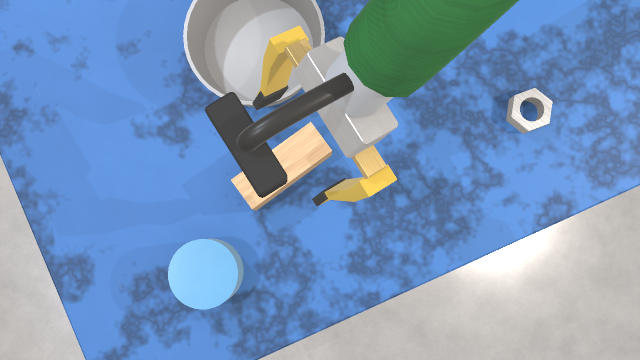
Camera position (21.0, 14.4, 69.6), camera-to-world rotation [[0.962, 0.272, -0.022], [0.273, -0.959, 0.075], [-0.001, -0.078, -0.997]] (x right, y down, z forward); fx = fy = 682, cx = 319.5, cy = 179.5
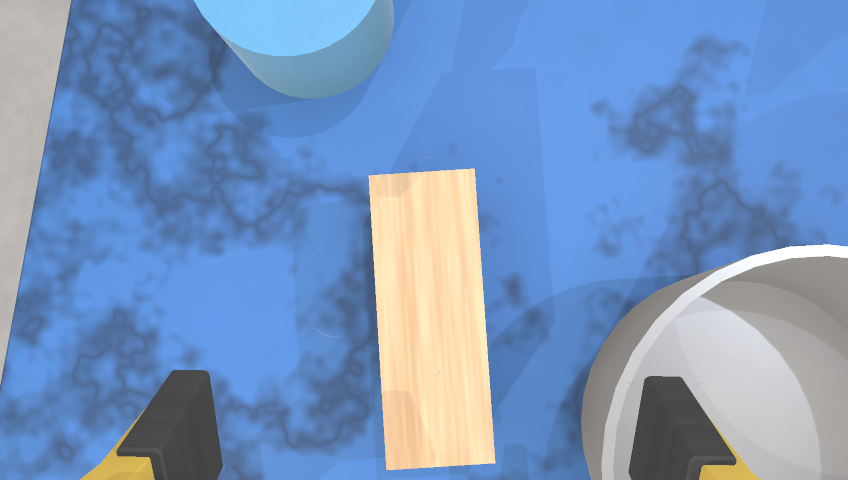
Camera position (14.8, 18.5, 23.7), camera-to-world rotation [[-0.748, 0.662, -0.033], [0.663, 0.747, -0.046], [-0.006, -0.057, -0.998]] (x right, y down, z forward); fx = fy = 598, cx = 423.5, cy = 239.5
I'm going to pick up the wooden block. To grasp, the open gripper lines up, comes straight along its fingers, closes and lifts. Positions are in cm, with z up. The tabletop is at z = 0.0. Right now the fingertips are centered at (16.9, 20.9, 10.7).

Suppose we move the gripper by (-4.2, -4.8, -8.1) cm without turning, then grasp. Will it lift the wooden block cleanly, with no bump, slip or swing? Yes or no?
Yes

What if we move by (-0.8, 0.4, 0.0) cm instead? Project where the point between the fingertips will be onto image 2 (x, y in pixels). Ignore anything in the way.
(465, 413)

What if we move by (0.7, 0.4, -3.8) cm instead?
(415, 418)

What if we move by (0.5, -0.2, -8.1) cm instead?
(412, 370)
